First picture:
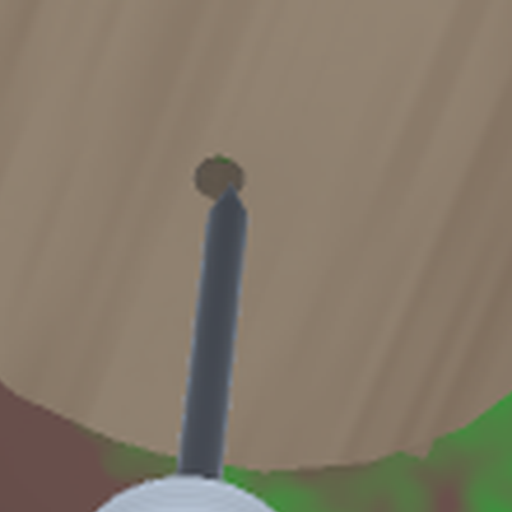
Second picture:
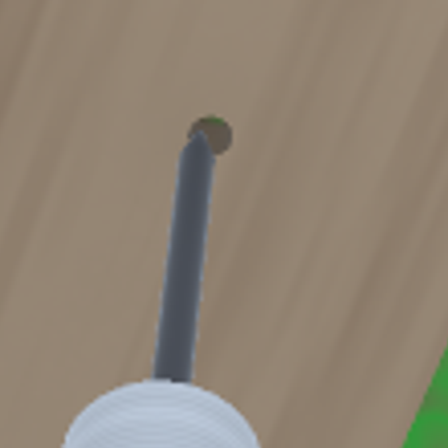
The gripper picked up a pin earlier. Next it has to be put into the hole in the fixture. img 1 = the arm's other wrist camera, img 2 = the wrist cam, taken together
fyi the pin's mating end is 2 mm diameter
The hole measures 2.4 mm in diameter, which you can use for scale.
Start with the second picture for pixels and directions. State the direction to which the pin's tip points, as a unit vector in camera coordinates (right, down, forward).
[0.00, -0.41, 0.91]
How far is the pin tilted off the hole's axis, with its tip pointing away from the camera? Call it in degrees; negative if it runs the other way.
-1.2
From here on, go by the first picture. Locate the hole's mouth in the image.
(219, 178)
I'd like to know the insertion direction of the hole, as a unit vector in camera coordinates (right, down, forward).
[0.01, -0.43, 0.90]
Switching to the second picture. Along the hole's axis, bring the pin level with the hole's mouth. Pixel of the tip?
(200, 130)
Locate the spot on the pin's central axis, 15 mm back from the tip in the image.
(182, 284)
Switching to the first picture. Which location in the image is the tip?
(231, 186)
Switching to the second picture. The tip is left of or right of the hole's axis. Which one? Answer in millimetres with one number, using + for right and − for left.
-1
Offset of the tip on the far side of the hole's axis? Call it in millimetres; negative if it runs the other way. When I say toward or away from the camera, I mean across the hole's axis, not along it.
0
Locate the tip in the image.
(200, 131)
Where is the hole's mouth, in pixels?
(210, 136)
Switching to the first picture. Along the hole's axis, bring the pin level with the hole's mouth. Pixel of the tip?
(231, 185)
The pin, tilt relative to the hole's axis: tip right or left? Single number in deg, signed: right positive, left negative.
-0.4
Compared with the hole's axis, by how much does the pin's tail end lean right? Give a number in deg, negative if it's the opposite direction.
0.4
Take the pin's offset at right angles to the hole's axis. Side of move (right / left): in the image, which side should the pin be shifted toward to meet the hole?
Left
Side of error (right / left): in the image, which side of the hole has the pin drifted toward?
Right
